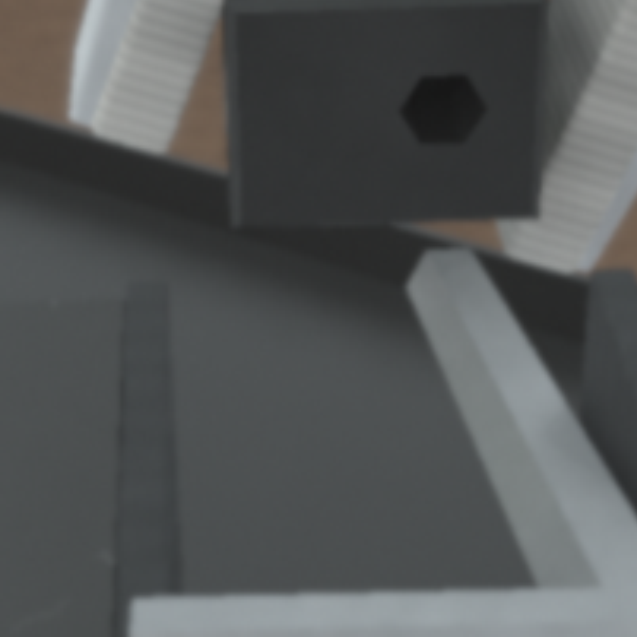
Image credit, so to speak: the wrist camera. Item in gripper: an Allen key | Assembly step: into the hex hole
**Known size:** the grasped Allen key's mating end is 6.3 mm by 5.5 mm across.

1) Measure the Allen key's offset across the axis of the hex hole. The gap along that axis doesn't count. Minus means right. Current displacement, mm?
3.1 mm

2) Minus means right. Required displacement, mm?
-3.1 mm

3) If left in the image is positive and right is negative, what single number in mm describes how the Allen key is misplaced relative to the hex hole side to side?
+3.1 mm

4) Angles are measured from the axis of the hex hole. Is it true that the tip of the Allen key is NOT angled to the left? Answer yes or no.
no

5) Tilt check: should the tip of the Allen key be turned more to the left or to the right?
right

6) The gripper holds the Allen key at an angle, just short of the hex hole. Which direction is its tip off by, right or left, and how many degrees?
Left, 4 degrees

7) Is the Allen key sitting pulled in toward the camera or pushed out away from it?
Pushed out away from the camera, 9.6 mm.

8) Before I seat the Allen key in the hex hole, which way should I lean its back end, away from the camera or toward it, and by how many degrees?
Away from the camera, by 17 degrees.
